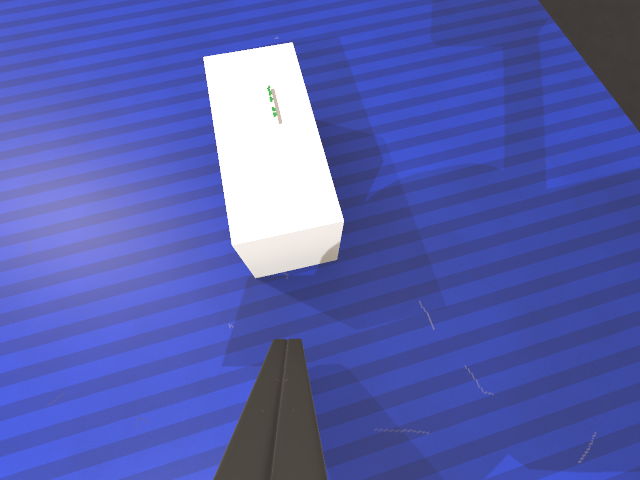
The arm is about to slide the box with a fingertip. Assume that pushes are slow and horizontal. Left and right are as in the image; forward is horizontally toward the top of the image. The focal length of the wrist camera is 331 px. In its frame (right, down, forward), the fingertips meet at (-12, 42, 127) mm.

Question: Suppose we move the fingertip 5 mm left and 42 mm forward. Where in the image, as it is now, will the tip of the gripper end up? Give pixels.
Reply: (280, 246)

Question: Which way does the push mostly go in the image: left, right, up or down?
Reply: up

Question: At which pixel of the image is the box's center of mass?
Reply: (273, 163)

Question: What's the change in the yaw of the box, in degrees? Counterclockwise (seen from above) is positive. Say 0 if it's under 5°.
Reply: 0

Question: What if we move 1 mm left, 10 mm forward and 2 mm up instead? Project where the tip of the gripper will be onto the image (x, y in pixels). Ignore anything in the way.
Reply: (285, 322)
